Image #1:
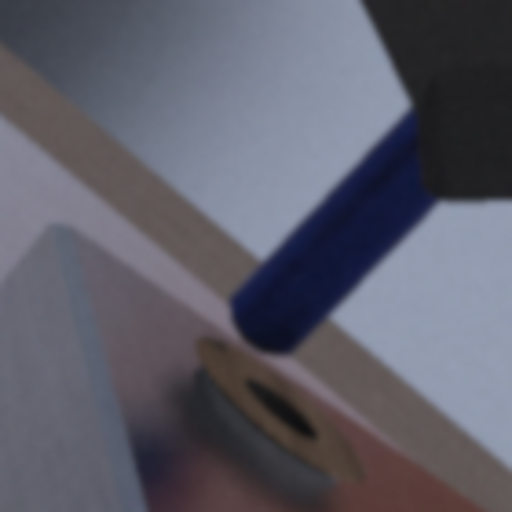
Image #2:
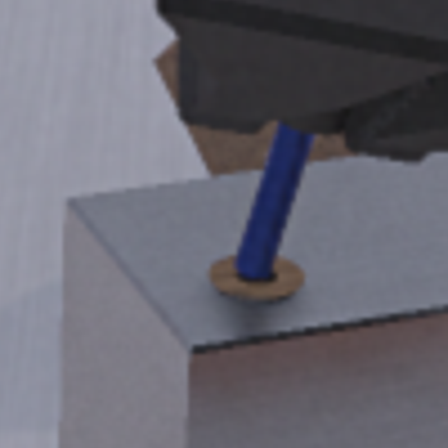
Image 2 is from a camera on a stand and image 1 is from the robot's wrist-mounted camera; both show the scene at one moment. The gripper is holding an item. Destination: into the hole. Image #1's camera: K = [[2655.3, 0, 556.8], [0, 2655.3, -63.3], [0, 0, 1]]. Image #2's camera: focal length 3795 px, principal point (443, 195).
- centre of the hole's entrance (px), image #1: (280, 409)
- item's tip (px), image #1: (254, 332)
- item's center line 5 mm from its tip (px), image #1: (323, 260)
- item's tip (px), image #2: (250, 274)
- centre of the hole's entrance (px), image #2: (256, 275)
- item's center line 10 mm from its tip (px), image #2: (278, 186)
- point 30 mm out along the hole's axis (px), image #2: (269, 8)
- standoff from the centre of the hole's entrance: 2 mm
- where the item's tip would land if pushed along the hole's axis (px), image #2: (249, 290)
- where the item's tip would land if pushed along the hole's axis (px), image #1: (229, 362)

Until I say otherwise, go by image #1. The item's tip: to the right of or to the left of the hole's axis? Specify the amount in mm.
3 mm left

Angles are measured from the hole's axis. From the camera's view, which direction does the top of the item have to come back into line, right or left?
Left

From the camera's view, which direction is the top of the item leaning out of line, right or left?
Right

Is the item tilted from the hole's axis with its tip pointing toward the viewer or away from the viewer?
away

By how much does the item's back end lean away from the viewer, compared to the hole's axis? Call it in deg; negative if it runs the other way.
-14.0

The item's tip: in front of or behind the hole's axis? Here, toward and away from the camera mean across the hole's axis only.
behind

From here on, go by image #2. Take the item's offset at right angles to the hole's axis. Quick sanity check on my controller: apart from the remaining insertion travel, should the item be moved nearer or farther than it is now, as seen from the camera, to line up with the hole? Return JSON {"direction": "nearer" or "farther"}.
{"direction": "farther"}

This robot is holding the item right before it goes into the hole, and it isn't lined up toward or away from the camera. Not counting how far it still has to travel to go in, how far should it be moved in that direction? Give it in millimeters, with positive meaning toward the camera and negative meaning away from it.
-3 mm
